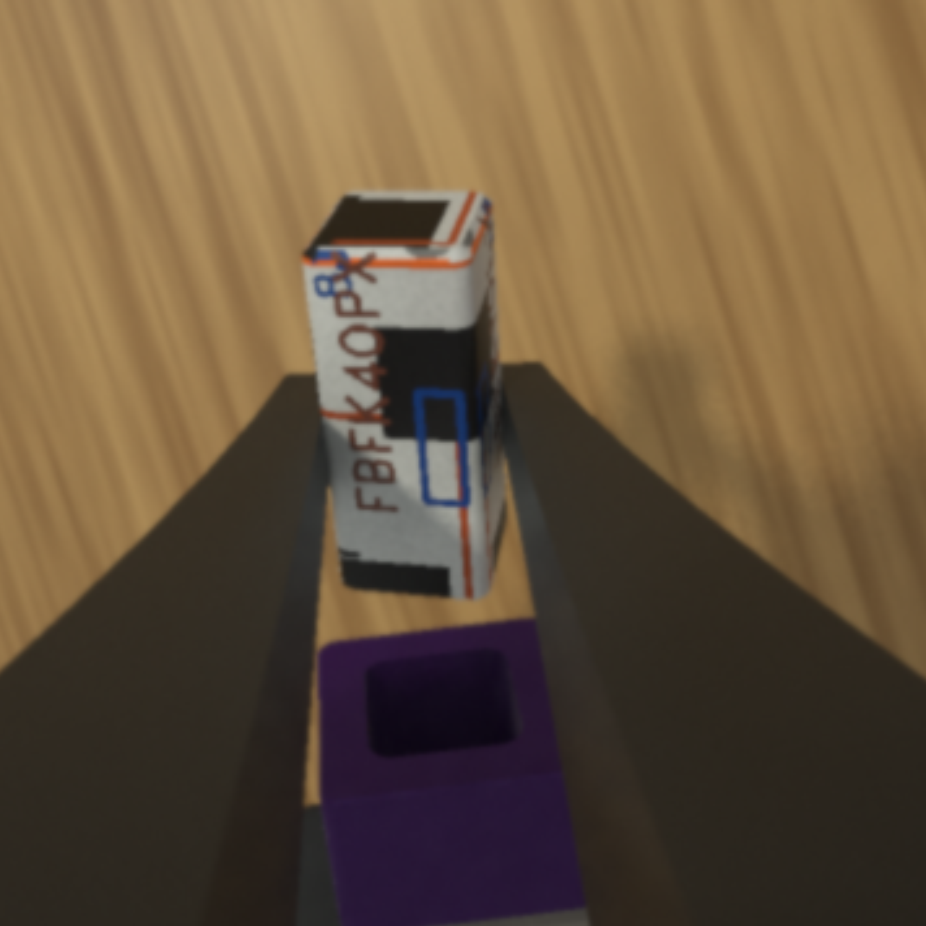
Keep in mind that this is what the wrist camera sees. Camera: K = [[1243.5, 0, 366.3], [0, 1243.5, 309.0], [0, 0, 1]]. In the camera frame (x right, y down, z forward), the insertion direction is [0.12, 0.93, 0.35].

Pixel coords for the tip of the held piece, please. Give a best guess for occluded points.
[427, 554]
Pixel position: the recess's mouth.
[440, 700]
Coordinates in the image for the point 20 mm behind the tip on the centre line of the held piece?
[414, 395]
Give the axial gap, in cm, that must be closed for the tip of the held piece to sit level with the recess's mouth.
2.61 cm
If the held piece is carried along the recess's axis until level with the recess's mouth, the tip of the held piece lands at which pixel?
[449, 747]
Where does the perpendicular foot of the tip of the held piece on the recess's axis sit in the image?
[418, 515]
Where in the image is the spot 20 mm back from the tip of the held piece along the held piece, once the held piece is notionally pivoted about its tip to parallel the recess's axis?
[407, 387]
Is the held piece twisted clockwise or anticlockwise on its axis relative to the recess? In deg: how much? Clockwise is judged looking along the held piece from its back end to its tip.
16° clockwise
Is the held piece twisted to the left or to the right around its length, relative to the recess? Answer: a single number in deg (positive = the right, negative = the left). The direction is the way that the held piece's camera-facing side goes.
-16
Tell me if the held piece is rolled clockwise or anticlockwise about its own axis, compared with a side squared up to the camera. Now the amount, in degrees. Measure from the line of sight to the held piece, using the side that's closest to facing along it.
14° clockwise
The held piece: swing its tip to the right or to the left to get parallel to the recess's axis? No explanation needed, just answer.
Right
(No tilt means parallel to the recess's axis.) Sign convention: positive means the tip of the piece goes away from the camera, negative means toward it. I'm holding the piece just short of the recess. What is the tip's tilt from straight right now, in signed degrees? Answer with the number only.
5
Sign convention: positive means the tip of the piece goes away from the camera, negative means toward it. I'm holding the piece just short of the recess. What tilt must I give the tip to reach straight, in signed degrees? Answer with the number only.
-5
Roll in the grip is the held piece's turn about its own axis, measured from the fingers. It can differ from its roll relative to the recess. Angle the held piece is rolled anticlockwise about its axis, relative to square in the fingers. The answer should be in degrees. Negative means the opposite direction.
-13
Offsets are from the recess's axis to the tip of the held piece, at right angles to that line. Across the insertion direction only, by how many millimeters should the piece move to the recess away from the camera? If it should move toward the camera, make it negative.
+8.6 mm
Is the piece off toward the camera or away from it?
toward
